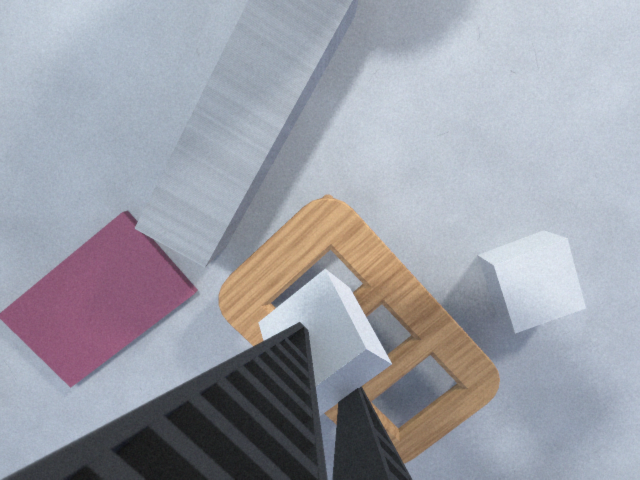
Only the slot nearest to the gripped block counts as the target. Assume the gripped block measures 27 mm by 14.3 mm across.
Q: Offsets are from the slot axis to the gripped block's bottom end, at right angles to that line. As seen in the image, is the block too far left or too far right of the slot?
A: Too far left

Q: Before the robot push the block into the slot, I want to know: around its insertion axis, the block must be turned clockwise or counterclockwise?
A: Counterclockwise

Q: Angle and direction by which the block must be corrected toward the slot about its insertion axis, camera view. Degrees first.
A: 2° counterclockwise

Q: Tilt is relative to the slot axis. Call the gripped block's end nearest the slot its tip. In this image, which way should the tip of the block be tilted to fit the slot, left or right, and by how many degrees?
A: Right, 22 degrees

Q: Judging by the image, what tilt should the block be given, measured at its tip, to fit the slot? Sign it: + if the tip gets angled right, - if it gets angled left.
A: 22°

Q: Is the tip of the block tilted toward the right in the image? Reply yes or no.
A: no

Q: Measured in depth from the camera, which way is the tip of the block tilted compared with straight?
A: Toward the camera

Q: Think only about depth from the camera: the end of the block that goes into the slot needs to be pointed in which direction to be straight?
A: Away from the camera

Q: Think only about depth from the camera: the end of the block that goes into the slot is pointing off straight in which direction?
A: Toward the camera

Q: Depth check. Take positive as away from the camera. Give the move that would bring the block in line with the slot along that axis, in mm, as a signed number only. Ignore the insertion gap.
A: +4

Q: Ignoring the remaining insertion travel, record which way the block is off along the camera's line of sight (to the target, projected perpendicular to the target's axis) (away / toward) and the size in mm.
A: Toward, 4 mm

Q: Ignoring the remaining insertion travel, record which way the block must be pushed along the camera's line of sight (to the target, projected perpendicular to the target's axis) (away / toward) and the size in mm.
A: Away, 4 mm
